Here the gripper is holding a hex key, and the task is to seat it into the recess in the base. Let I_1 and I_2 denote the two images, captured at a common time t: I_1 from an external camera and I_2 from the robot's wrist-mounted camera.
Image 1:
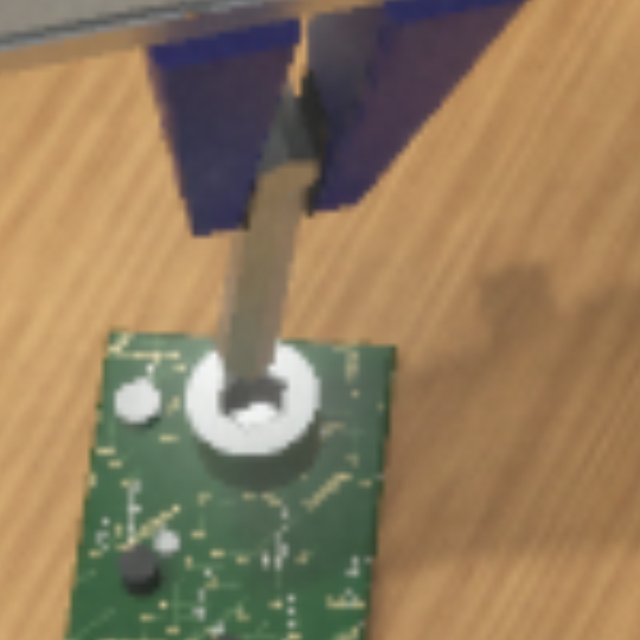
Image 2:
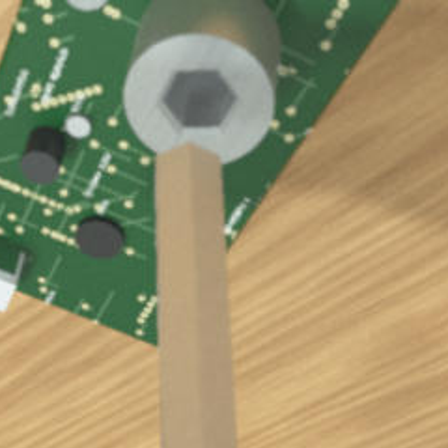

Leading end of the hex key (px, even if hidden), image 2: (186, 166)
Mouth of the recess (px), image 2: (198, 103)
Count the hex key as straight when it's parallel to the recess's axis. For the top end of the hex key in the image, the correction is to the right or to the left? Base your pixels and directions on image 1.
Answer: left
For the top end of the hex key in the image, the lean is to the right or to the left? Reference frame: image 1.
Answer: right
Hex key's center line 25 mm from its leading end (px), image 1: (259, 267)
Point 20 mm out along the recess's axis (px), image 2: (177, 219)
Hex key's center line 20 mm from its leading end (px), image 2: (192, 305)
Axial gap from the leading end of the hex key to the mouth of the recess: 11.3 mm
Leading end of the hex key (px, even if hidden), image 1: (244, 356)
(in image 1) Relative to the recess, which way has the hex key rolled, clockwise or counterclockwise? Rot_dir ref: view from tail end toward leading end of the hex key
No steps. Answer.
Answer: Counterclockwise
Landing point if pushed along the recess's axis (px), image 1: (251, 396)
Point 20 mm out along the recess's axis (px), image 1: (238, 324)
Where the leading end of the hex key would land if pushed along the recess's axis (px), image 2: (198, 103)
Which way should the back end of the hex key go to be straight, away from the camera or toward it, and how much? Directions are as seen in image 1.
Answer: Away from the camera, 3.3 degrees.
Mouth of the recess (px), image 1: (252, 396)
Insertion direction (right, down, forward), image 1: [0.08, 0.45, 0.89]
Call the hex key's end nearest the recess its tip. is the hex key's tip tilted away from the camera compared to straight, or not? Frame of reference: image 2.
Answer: no
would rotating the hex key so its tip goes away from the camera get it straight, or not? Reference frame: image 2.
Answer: yes
